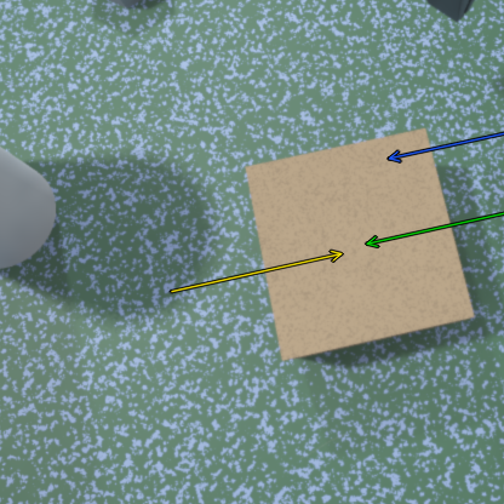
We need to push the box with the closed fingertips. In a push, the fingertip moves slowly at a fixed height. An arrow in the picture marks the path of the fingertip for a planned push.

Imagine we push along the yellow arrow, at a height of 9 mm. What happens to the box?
It slides along with almost no turn.
